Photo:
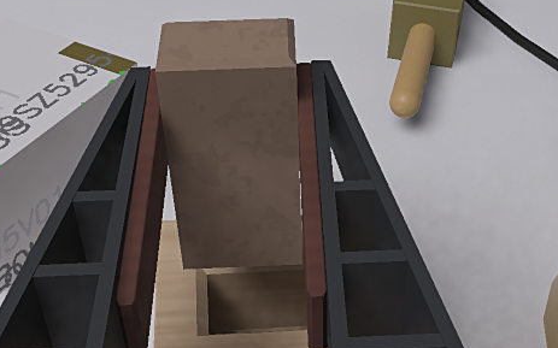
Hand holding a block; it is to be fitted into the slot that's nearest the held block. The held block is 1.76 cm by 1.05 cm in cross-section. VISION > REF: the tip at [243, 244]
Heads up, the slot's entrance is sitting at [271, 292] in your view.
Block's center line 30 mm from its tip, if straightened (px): [245, 80]

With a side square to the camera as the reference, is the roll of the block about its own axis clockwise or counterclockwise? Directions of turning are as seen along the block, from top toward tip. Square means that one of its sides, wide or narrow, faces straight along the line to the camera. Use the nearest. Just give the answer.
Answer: Clockwise
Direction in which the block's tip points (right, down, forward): [0.01, 0.79, 0.61]

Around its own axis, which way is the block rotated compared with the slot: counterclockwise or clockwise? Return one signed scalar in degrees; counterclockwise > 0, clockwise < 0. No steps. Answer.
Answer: -4

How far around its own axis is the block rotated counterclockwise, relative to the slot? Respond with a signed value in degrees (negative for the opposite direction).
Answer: -4

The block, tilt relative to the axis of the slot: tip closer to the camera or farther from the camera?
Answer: Farther

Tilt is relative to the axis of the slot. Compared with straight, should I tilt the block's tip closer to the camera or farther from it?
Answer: Closer to the camera.

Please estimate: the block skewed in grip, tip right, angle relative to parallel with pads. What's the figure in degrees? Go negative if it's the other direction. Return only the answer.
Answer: 0
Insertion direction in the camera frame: [-0.05, 0.84, 0.54]
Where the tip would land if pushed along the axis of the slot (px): [243, 292]
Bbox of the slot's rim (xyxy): [206, 260, 339, 326]

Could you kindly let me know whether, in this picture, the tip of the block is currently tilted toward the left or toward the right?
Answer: The tip is tilted toward the right.
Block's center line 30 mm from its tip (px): [230, 90]
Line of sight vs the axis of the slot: 45°
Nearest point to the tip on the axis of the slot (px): [272, 244]

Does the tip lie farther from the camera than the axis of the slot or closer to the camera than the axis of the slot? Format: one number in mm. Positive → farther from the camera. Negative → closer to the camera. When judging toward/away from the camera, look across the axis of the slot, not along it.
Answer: -0.1
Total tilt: 6°
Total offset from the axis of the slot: 4.4 mm
